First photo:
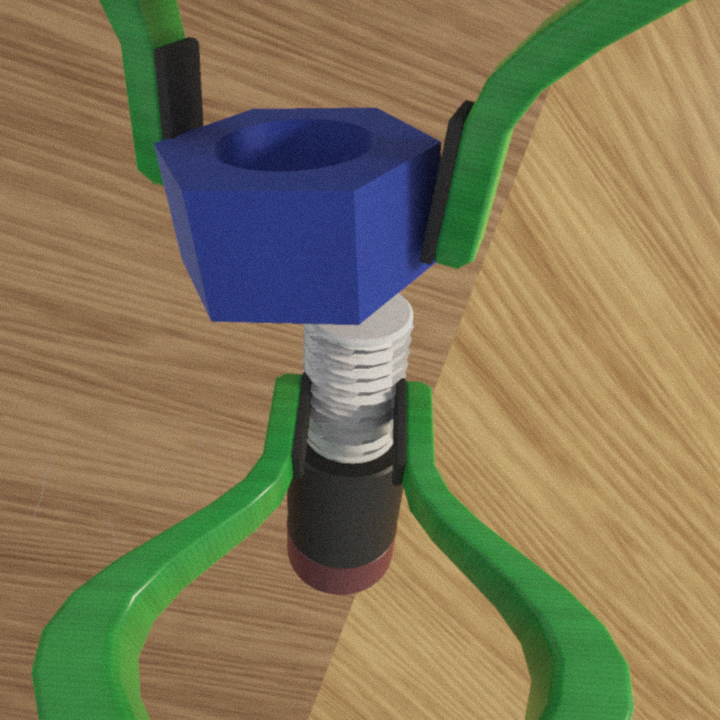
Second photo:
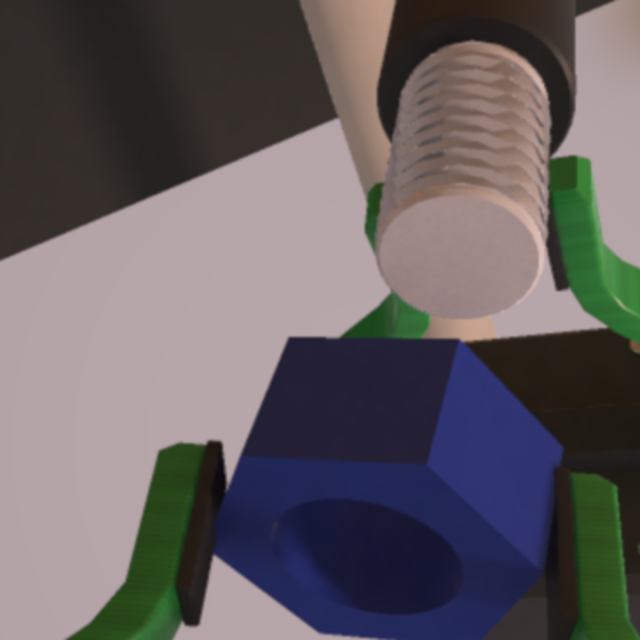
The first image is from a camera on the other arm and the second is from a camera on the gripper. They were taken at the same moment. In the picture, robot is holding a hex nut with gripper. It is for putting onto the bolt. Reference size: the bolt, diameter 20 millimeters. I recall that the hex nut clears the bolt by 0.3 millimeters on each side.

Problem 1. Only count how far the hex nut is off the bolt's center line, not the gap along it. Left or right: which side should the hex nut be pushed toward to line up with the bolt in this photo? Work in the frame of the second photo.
right

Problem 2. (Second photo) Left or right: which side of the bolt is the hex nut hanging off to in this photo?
left

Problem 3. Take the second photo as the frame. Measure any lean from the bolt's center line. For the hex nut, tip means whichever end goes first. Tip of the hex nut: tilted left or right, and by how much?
Right by 6°

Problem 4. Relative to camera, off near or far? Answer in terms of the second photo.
Far

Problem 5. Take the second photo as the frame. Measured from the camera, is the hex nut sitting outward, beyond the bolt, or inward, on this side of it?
Outward

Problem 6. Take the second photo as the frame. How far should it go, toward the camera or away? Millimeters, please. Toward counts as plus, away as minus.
+13.9 mm
